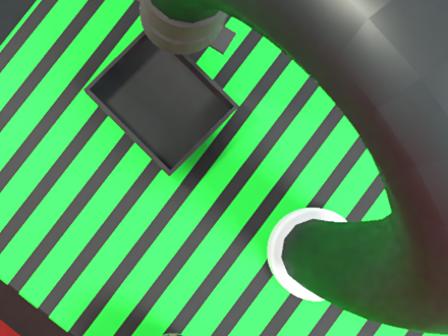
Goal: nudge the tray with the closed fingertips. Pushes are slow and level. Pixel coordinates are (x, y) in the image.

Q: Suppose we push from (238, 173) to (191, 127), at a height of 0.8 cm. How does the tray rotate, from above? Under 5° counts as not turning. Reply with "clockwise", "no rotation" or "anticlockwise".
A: no rotation
